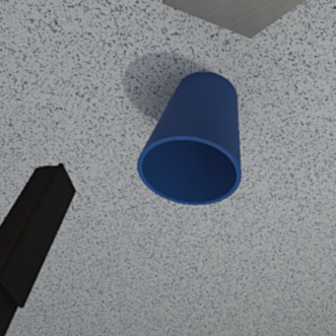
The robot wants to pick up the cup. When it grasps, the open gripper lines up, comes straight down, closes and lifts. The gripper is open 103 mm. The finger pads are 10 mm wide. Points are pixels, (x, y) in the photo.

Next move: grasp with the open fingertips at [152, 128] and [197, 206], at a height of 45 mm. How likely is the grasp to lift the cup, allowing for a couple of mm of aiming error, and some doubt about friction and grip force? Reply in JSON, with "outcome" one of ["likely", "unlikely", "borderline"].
{"outcome": "unlikely"}
